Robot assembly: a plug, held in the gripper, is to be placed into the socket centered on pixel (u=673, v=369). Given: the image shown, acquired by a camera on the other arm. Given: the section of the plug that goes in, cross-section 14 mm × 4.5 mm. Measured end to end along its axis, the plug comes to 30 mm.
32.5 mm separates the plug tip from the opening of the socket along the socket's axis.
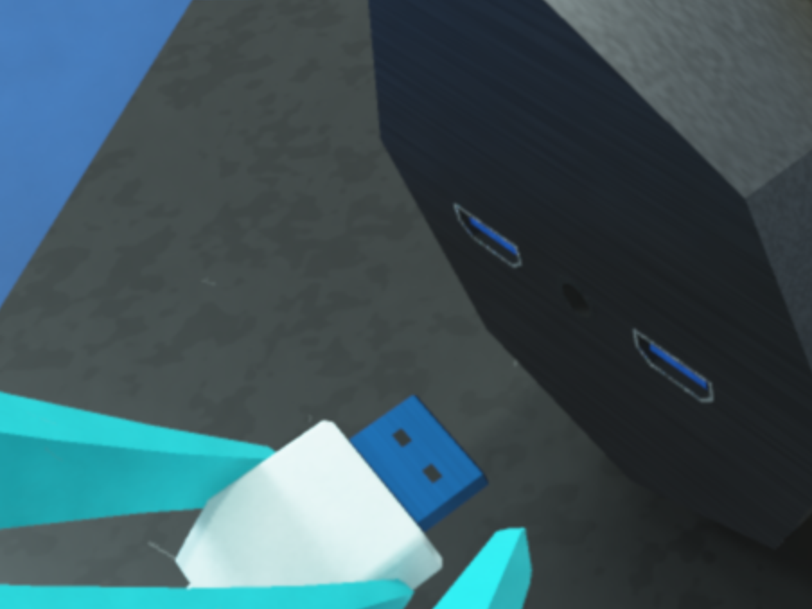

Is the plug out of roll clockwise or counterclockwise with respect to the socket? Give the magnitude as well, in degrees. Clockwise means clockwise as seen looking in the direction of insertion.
Clockwise, 7°
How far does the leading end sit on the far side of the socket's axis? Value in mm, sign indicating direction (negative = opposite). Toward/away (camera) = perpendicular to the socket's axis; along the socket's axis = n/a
-13
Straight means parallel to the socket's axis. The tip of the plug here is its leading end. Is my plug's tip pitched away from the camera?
No.
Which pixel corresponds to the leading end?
(454, 441)
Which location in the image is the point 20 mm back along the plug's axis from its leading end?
(300, 553)
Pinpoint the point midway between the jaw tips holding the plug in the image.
(333, 539)
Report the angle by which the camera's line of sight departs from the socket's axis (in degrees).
67°
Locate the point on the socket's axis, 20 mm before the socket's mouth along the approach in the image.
(563, 457)
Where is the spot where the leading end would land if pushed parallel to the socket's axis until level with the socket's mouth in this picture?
(659, 288)
